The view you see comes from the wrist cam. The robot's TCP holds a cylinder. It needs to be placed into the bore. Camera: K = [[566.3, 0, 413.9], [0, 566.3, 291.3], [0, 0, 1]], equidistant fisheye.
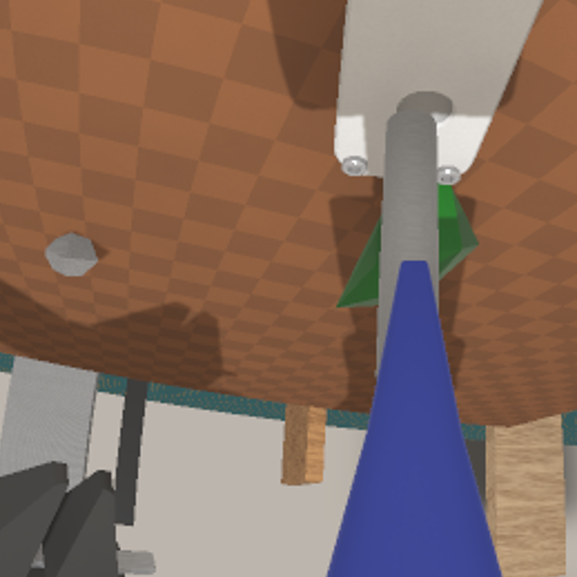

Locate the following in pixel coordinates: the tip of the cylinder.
(411,126)

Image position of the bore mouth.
(426,110)

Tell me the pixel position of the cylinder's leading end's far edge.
(411,142)

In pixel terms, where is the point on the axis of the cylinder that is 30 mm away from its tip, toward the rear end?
(409,246)

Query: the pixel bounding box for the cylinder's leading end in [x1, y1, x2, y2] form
[386, 110, 436, 142]

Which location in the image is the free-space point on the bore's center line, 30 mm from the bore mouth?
(426,230)

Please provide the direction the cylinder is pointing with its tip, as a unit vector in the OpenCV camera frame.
[0.01, -0.92, 0.39]

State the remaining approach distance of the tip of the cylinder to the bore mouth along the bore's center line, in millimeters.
1 mm

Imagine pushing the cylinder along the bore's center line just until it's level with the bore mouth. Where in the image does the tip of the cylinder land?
(411,121)

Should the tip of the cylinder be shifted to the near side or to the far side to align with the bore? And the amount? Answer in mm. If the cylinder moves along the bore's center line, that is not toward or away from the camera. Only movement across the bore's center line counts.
Near side, 4 mm

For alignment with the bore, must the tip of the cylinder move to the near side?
Yes
